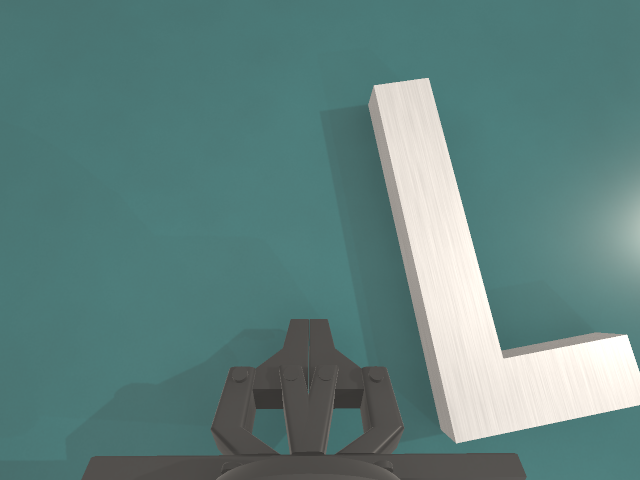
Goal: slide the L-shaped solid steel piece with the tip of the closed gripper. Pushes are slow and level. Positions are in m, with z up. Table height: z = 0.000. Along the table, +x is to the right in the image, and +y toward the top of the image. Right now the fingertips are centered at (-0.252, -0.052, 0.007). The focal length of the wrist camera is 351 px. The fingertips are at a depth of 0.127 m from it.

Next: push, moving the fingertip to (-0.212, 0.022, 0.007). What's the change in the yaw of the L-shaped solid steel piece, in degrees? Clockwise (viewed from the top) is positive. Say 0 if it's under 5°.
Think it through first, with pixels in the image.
The push goes from (309, 329) to (410, 143).
In the image, it goes mostly up.
The center of mass is at (465, 277).
The push's line passes left of the center of mass.
Pushing up, left of the center of mass, turns it clockwise.
Answer: 22

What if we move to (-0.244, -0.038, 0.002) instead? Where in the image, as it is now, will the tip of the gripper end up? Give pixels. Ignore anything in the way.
(330, 292)
